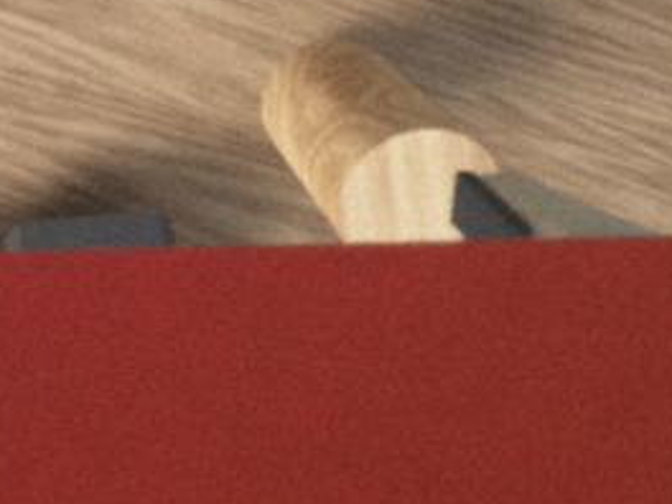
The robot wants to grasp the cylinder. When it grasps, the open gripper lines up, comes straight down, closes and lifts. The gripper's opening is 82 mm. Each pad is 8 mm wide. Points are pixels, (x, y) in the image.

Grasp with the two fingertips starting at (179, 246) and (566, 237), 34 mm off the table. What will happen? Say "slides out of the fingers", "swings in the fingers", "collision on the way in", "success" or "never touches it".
slides out of the fingers
